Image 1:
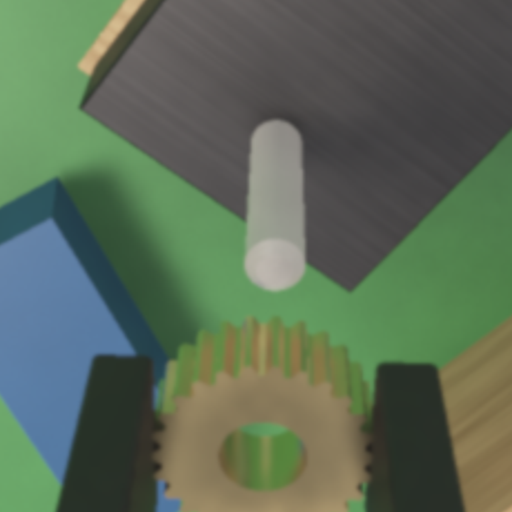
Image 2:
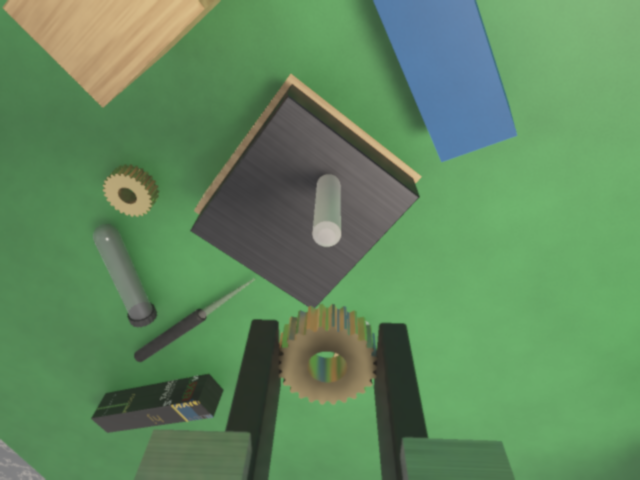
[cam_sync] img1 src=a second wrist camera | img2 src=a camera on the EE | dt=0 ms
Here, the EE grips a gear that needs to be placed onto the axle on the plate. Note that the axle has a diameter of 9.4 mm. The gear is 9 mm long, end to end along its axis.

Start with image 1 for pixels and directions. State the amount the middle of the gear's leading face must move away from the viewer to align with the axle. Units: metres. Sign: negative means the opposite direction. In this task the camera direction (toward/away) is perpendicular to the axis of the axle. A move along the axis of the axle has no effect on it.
0.0090
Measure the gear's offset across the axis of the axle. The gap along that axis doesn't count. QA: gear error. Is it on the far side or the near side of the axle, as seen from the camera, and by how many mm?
Near side, 9.0 mm
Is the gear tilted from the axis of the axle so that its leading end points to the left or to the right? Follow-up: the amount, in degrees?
0.0 deg
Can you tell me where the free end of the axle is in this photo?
(274, 271)
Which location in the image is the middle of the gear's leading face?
(264, 403)
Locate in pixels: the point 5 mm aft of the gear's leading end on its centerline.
(263, 431)
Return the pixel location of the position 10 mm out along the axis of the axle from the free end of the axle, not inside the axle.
(274, 307)
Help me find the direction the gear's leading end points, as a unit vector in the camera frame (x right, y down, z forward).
[0.04, -0.49, 0.87]
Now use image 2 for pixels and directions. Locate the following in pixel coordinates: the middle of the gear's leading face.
(327, 343)
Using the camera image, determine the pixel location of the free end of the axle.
(326, 236)
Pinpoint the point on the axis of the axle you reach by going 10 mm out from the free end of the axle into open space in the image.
(326, 251)
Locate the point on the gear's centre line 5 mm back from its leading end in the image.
(327, 355)
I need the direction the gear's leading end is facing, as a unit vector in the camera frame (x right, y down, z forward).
[0.04, -0.49, 0.87]
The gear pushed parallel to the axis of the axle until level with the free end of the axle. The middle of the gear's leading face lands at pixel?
(329, 260)
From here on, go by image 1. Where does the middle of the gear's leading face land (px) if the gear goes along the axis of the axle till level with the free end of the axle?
(268, 220)
